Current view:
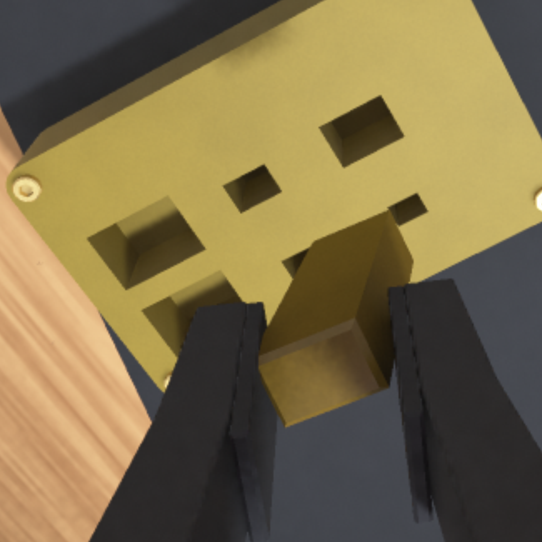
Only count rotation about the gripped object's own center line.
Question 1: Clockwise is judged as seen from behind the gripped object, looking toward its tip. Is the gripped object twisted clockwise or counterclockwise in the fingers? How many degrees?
Counterclockwise, 19°

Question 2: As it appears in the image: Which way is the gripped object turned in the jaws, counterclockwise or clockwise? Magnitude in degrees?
Counterclockwise, 19°
